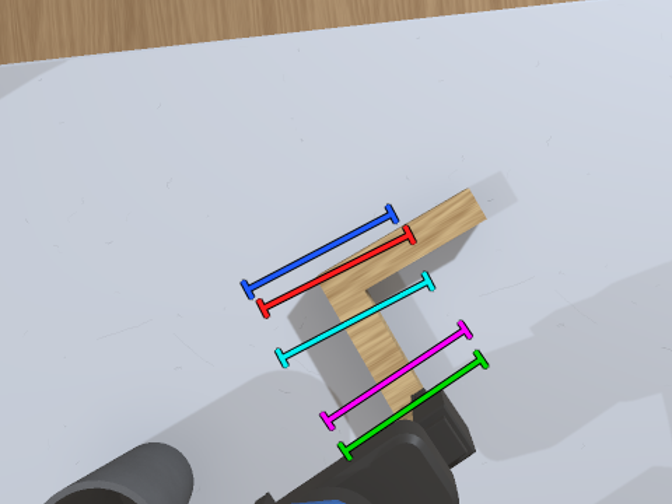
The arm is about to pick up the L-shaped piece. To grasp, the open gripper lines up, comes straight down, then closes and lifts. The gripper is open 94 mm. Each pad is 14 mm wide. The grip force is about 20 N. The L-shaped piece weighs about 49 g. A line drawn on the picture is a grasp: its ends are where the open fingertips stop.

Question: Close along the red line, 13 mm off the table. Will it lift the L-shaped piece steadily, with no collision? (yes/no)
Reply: no
